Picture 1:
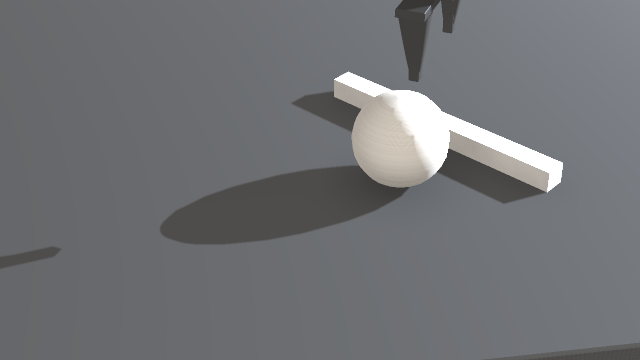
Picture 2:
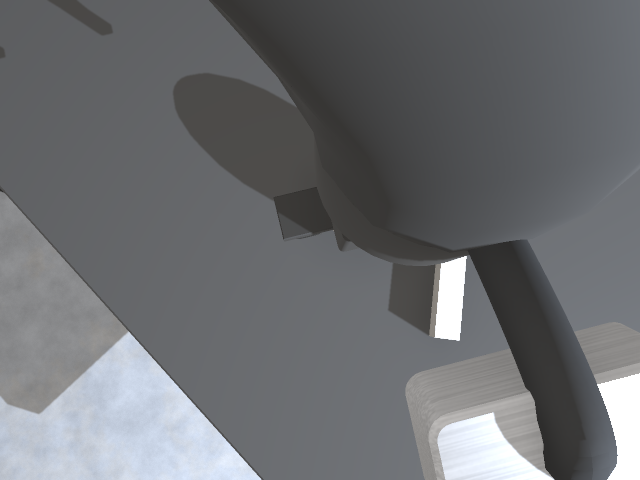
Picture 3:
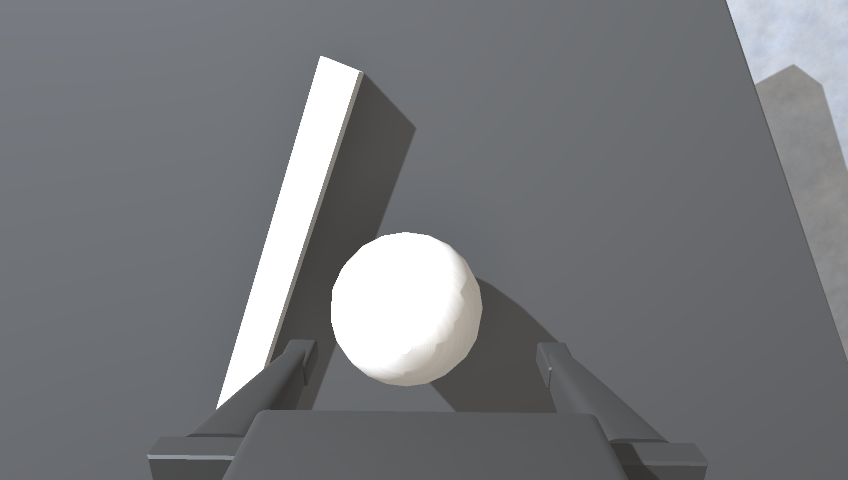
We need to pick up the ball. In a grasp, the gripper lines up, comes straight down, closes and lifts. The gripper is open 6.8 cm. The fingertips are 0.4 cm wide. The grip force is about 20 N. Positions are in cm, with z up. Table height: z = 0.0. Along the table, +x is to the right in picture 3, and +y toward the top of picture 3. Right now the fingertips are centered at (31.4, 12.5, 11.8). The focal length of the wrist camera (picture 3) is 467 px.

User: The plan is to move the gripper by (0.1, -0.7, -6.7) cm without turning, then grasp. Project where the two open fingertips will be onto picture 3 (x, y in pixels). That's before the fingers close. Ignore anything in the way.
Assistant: (355, 284) and (505, 285)

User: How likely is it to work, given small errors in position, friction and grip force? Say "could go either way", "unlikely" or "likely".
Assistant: unlikely
